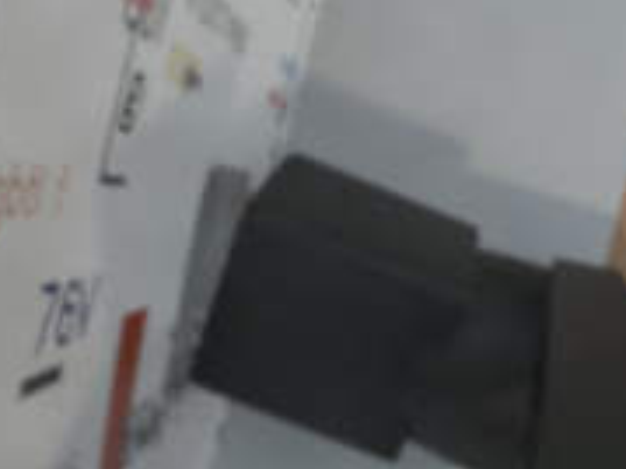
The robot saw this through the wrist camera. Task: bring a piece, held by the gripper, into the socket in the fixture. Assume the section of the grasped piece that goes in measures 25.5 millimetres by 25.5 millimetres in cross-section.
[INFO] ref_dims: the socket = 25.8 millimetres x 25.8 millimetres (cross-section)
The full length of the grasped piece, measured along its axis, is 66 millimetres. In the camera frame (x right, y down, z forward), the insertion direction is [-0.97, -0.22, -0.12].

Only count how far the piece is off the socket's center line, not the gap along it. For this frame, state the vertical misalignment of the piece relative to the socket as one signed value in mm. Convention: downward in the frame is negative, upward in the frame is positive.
+2.8 mm

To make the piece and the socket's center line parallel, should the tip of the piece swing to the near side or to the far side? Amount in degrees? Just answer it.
4.2 deg to the far side

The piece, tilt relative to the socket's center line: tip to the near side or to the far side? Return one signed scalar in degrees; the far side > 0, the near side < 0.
-4.2

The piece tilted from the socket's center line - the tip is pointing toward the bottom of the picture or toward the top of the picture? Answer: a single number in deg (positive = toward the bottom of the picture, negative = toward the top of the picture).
-9.1

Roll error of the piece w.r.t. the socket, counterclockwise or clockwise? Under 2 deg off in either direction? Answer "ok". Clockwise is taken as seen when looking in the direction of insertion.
Counterclockwise

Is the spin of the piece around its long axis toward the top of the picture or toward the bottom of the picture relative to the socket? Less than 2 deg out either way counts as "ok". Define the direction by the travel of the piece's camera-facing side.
Down

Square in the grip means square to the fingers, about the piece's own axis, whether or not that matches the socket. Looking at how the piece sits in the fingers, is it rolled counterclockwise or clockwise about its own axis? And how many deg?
13.7 deg clockwise
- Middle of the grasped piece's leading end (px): [238, 260]
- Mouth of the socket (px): [210, 276]
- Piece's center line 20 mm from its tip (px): [384, 319]
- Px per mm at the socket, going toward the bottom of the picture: 8.0
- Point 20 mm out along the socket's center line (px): [364, 312]
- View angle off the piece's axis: 83.9 deg
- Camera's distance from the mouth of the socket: 11.9 cm
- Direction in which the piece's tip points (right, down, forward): [-0.91, -0.37, -0.19]
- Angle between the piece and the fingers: 87.0 deg
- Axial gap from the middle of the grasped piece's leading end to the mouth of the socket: 2.9 mm
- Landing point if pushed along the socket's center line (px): [217, 255]
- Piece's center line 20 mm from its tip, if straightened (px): [392, 295]
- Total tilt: 10.0 deg
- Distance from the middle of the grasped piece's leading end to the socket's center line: 3.2 mm
